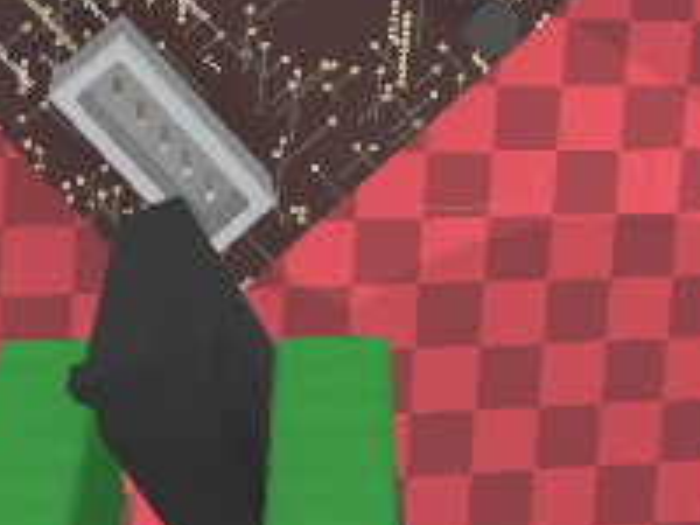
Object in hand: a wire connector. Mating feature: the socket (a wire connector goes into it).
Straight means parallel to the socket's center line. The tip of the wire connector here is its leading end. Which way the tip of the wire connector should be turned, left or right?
It should be turned to the left.
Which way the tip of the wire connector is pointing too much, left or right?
It points too much to the right.
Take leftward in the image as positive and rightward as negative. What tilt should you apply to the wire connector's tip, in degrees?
9°
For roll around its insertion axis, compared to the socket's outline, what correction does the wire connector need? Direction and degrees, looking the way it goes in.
Counterclockwise 15°
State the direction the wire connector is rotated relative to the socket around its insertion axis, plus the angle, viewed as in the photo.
clockwise, 15°
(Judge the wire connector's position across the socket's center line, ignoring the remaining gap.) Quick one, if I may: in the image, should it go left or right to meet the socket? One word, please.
left
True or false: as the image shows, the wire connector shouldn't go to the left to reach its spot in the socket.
False
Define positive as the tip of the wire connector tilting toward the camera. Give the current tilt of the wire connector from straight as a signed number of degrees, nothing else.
17
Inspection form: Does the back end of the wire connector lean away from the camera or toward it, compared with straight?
The back end leans 17° away from the camera.
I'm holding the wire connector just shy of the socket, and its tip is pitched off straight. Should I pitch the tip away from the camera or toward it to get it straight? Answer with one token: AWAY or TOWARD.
AWAY
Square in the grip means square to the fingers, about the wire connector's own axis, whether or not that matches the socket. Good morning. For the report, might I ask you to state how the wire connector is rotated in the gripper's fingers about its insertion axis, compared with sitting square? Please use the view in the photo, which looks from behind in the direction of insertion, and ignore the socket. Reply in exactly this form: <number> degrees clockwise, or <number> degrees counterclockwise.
23 degrees counterclockwise
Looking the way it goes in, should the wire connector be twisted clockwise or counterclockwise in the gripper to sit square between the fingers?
It should be twisted clockwise in the gripper.
